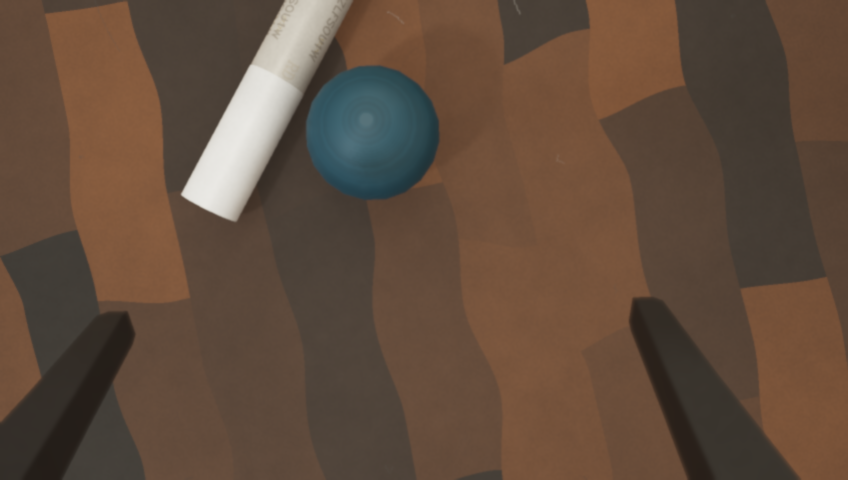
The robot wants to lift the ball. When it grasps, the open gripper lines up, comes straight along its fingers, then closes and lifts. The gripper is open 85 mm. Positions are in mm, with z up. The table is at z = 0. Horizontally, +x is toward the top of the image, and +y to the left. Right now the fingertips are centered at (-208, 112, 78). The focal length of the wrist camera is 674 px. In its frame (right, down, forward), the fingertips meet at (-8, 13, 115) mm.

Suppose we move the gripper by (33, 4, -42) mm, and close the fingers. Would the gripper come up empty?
Yes
